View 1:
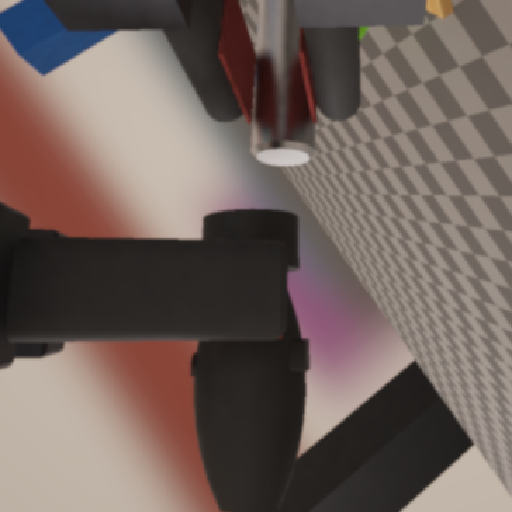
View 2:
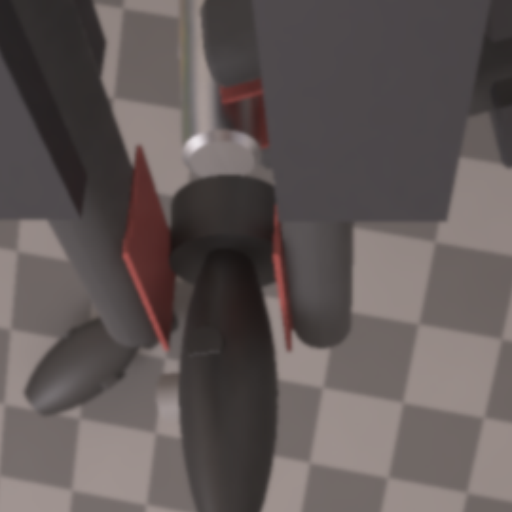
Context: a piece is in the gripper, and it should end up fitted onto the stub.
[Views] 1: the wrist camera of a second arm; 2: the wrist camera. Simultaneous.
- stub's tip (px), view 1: (283, 157)
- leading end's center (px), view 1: (251, 217)
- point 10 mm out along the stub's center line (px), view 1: (281, 199)
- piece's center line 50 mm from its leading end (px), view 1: (249, 465)
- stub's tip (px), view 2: (222, 161)
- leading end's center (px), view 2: (230, 206)
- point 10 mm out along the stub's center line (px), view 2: (223, 205)
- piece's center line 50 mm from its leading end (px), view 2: (228, 481)
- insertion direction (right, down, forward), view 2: [-0.07, -0.91, 0.42]
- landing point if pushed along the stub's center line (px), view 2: (227, 138)
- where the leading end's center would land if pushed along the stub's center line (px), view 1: (254, 153)
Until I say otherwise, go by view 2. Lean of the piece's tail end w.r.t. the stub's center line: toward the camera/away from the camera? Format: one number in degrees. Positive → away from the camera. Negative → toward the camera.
3
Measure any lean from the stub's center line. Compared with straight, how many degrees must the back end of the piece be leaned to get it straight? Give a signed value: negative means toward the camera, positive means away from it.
-3°
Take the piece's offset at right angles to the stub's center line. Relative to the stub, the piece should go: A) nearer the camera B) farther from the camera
B
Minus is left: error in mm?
1.2 mm
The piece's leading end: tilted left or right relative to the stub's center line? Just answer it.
right
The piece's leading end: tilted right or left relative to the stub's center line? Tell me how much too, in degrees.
right, 3 degrees
